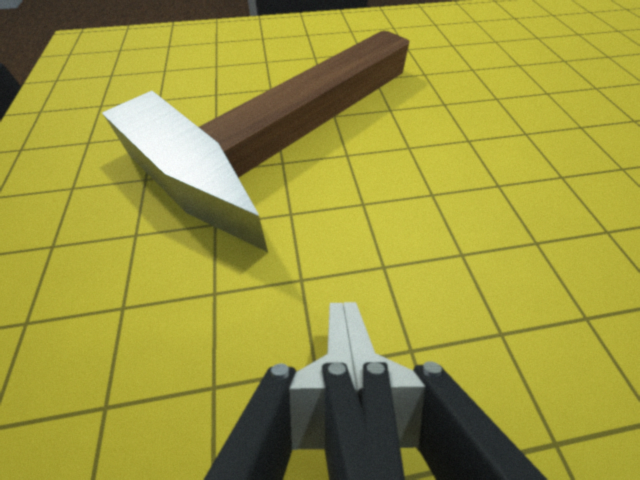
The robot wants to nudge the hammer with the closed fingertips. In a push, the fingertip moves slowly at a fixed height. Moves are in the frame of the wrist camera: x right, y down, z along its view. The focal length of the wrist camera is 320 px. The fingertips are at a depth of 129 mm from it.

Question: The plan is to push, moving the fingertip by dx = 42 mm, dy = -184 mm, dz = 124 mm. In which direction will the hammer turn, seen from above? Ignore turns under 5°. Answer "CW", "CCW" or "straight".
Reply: CCW

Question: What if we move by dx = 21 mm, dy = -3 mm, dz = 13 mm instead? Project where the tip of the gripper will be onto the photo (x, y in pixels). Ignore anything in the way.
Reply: (387, 311)
